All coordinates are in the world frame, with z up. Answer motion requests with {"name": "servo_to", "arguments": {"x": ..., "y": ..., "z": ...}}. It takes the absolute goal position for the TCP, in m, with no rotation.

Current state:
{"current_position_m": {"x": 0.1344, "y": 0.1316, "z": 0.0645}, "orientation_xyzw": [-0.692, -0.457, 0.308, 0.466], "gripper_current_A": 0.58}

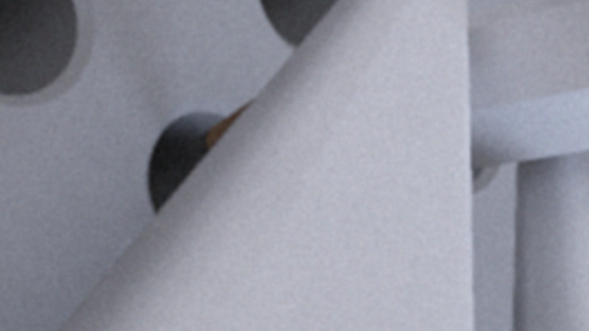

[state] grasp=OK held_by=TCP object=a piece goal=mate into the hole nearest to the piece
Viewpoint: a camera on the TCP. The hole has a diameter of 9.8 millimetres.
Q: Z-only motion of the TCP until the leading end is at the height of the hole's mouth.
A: {"name": "servo_to", "arguments": {"x": 0.1344, "y": 0.1316, "z": 0.0631}}
